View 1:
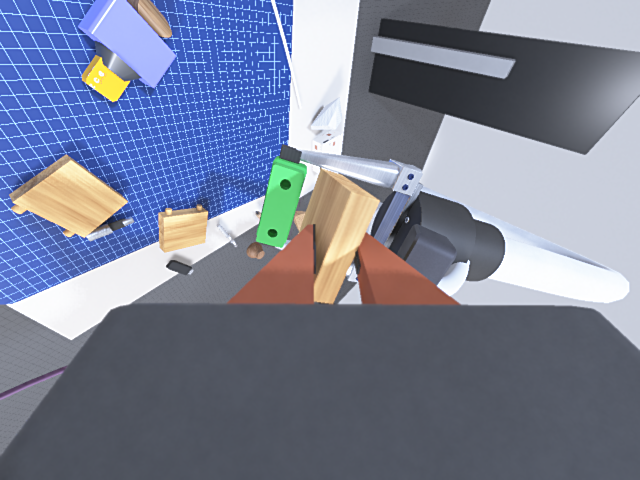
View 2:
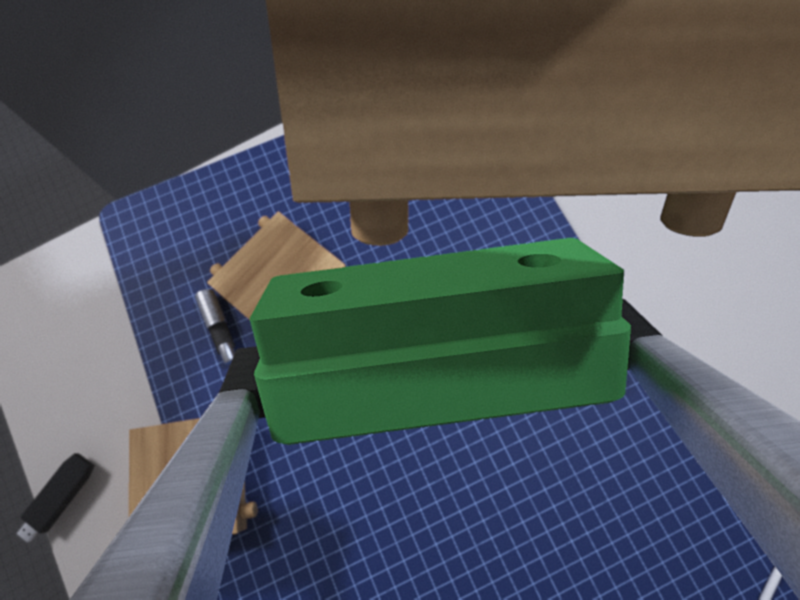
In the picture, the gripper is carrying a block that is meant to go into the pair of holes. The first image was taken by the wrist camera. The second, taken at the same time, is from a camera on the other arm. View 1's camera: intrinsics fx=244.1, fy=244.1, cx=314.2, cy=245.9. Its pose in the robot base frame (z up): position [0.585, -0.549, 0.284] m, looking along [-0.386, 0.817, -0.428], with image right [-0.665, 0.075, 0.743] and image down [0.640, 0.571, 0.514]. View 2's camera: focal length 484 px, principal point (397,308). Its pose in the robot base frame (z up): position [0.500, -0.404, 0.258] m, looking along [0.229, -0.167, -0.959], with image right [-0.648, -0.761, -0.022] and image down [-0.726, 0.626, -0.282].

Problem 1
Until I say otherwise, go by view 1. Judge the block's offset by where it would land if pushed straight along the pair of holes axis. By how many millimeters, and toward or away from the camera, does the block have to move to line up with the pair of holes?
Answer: 8.1 mm away from the camera.

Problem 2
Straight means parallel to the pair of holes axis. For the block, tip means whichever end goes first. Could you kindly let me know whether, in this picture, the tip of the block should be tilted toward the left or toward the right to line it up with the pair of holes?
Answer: The tip should be tilted toward the right.

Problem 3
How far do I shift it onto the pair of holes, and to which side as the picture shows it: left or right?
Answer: 23.2 mm to the left

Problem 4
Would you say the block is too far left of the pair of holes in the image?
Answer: No

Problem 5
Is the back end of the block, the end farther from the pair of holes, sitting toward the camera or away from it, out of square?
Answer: Toward the camera

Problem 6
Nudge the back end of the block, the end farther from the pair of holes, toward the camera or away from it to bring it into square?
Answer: Away from it

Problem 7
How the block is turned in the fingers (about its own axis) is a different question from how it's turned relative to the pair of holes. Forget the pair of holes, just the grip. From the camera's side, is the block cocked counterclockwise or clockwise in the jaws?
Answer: clockwise

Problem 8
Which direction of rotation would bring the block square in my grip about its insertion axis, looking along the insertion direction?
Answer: Counterclockwise

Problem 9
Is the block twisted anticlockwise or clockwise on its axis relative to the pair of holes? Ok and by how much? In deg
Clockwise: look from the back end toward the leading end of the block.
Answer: Clockwise, 1.7°

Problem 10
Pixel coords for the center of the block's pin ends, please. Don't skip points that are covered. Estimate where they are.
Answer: (313,210)

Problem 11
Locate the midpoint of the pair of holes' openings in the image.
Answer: (278,210)

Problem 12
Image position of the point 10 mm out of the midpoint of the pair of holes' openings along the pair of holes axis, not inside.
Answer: (276,215)

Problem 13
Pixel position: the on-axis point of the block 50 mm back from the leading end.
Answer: (335,246)

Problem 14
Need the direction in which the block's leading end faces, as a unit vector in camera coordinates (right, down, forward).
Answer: [-0.22, -0.46, 0.86]

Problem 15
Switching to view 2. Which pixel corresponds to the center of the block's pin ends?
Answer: (535,231)

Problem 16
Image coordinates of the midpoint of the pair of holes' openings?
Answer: (430,274)

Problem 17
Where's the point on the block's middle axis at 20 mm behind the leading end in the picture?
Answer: (565,45)

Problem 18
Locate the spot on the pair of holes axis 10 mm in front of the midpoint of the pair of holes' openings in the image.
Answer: (425,217)

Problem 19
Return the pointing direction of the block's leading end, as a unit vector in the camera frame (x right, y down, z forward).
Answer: [0.01, 0.83, 0.55]

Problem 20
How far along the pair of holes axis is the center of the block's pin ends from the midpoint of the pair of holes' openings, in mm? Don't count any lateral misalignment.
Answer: 11.7 mm

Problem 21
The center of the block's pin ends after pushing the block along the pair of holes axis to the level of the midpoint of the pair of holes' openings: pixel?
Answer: (535,317)

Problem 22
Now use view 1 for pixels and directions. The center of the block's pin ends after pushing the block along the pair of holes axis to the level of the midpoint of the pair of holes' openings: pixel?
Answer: (313,204)

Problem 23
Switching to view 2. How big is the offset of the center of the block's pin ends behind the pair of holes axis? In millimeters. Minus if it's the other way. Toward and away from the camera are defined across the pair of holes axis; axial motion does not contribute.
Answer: -19.4

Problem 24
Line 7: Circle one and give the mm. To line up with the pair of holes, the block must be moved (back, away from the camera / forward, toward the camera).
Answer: Back, away from the camera, 19.4 mm
